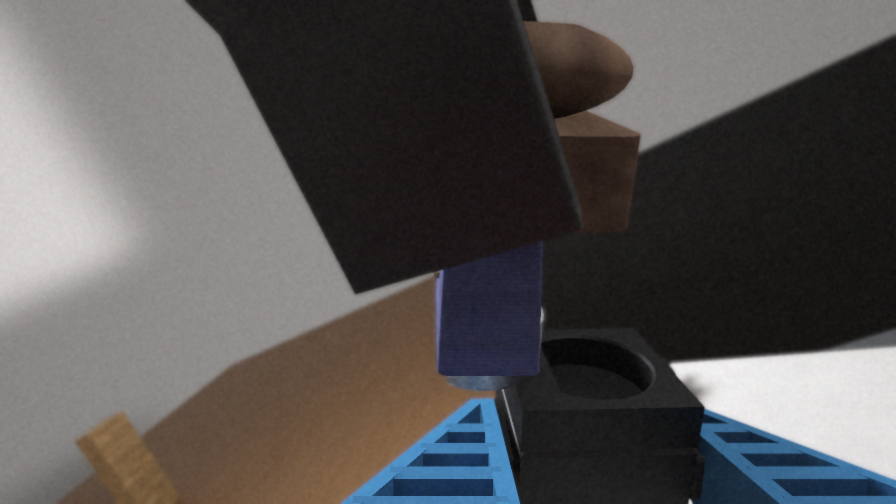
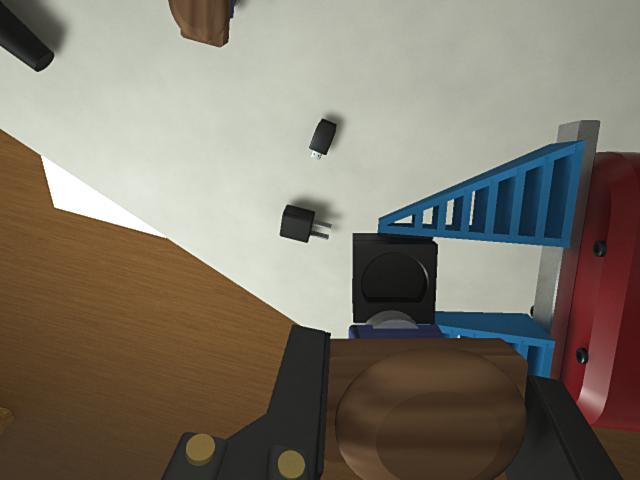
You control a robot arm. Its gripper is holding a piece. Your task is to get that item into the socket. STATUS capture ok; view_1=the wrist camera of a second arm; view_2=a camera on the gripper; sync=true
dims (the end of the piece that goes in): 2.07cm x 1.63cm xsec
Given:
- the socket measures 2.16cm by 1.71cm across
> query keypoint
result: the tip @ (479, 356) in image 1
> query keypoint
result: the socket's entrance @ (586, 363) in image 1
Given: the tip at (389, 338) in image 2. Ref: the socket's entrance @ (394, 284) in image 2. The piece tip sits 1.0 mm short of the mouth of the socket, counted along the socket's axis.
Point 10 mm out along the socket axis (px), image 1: (591, 310)
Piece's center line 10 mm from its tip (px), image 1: (481, 304)
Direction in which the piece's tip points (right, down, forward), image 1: [-0.02, 0.93, 0.37]
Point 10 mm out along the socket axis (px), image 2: (398, 294)
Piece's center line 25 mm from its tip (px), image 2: (407, 375)
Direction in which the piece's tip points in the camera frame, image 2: [-0.03, -0.17, 0.98]
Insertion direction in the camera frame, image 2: [0.06, -0.18, 0.98]
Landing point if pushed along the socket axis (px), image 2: (389, 337)
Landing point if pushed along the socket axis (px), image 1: (479, 361)

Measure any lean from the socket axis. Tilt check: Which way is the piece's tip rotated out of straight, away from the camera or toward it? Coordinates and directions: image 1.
The tip is rotated 5° away from the camera.

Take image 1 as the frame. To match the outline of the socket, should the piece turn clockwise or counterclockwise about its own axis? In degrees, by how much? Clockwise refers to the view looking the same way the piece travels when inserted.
1° counterclockwise

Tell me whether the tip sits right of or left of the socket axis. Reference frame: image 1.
Left

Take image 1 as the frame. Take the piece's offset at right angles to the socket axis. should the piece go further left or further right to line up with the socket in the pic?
further right

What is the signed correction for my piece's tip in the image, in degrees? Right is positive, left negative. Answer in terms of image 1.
2°

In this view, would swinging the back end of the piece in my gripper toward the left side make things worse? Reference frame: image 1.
No
